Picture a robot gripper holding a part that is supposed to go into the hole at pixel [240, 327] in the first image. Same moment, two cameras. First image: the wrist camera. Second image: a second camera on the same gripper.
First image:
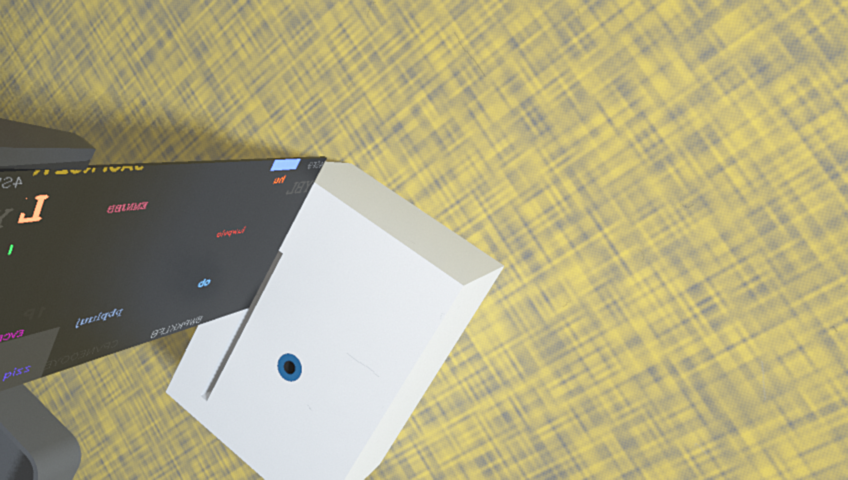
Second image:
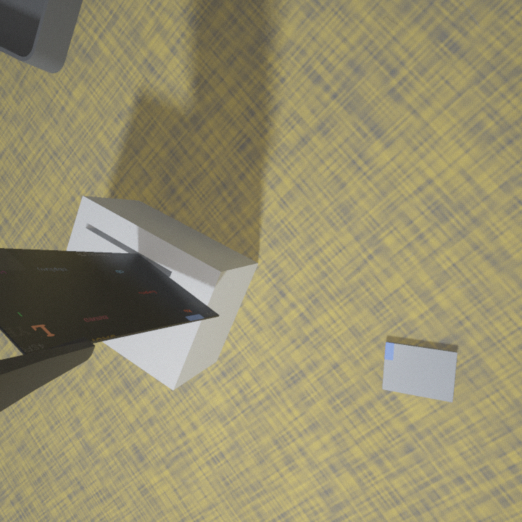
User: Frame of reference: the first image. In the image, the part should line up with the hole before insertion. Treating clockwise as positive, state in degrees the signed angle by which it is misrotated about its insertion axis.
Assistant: +4°
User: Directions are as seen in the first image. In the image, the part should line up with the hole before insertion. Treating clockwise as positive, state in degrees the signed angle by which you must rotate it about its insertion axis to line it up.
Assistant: -4°
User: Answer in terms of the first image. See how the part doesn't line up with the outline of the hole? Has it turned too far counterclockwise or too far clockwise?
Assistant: clockwise
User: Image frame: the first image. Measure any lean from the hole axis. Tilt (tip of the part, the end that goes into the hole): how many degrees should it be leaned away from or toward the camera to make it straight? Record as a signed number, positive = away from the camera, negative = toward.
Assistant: 7°
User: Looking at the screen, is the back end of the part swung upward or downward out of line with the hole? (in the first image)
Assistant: downward
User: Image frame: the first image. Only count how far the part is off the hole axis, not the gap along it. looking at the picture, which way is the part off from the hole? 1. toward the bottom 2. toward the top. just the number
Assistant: 2
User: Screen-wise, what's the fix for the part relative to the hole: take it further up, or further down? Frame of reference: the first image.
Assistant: Take it further down on the screen.
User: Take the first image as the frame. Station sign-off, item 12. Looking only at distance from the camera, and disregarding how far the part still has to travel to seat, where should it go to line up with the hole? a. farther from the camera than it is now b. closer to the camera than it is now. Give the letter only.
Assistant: a
